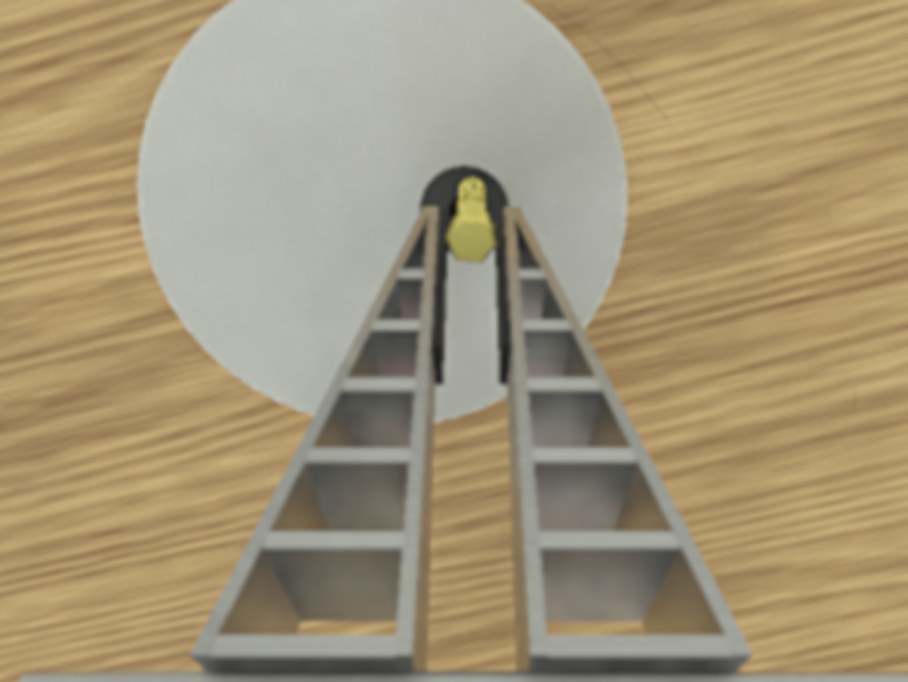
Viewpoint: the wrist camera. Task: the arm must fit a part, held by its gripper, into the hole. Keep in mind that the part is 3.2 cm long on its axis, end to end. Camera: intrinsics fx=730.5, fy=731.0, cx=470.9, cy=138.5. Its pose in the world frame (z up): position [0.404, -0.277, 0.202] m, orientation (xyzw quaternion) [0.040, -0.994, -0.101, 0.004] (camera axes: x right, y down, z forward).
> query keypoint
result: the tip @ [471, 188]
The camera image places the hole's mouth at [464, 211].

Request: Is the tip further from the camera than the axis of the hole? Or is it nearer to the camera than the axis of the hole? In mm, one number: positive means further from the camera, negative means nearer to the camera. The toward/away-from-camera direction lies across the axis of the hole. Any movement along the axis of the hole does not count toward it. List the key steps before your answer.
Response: Tip at [471, 188], hole at [464, 211]
Gap along the axis ≈ 2.4 mm
Pushed straight in, it lands at [471, 185]
Its miss has a component of 26.3 px nearer to the camera
Scale that way ≈ 4.52 px/mm
Offset = 26.3 / 4.52 = 5.8 mm
Answer: -5.8
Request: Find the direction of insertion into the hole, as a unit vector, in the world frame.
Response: [0.00, 0.00, -1.00]
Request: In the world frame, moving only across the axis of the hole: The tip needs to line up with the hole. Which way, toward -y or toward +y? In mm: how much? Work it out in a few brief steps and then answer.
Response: Move to the right ≈ -1.5 mm, along [-1.00, -0.06, 0.00]
Move further from the camera ≈ 5.8 mm, along [-0.06, 1.00, 0.00]
y: -1.5 × -0.06 + 5.8 × 1.0 = 5.9 mm
Answer: 5.9 mm +y
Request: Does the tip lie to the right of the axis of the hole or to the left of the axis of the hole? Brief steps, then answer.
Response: Tip at [471, 188], hole at [464, 211]
Gap along the axis ≈ 2.4 mm
Pushed straight in, it lands at [471, 185]
Its miss has a component of 6.8 px to the right
Scale that way ≈ 4.69 px/mm
Offset = 6.8 / 4.69 = 1.4 mm
Answer: right
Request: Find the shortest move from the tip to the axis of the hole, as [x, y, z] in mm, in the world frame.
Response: [1.1, 5.9, 0.0]
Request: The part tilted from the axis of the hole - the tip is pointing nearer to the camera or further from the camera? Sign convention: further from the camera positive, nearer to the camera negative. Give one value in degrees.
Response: 0
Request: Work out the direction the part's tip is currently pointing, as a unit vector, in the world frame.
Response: [0.00, 0.00, -1.00]
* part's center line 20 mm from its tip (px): [471, 218]
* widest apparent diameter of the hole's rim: 30 px
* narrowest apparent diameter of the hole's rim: 28 px
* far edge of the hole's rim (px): [464, 226]
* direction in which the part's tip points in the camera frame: [0.00, -0.20, 0.98]
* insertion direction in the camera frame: [0.00, -0.20, 0.98]
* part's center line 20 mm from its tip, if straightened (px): [471, 218]
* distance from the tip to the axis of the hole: 6.0 mm
